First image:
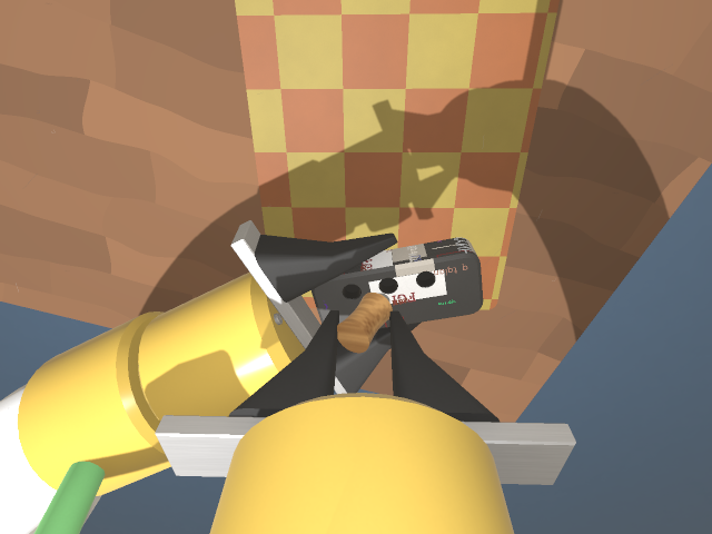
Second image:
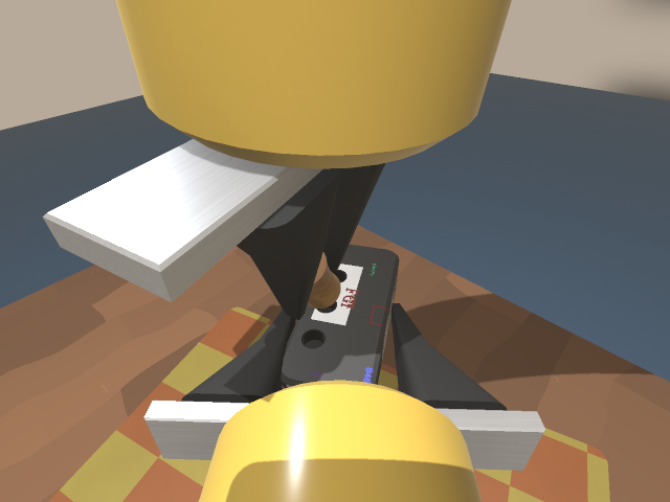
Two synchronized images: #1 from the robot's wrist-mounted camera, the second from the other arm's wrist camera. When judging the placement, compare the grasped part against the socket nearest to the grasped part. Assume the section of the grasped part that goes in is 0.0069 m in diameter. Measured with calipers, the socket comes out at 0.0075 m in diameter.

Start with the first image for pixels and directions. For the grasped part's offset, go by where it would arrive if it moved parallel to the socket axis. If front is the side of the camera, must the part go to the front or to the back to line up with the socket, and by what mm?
To the front, 1.1 mm.

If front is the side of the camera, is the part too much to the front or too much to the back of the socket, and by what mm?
Too much to the back, 1.1 mm.

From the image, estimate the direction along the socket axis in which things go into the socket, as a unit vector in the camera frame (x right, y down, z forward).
[0.02, -0.50, 0.87]

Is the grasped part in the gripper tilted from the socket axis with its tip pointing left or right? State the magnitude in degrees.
26.6° right

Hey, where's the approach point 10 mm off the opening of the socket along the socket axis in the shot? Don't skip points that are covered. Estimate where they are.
(389, 299)

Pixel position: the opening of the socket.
(388, 285)

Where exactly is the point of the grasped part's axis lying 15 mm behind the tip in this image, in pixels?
(365, 320)

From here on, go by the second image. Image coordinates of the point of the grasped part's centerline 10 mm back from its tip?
(317, 284)

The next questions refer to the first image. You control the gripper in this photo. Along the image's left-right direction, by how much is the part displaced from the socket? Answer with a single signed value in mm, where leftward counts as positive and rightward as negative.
+2.8 mm

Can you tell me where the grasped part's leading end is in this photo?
(382, 299)

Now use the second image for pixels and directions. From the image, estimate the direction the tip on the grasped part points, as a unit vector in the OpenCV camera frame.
[0.21, 0.43, 0.88]

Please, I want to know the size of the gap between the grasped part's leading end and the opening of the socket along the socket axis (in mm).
8.3

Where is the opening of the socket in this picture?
(326, 304)

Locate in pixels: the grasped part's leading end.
(325, 294)

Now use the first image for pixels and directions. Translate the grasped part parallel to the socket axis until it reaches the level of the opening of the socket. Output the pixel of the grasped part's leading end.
(381, 288)

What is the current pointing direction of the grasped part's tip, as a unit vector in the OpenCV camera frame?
[0.47, -0.45, 0.76]

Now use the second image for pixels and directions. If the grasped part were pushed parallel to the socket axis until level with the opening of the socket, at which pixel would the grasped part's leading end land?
(326, 310)
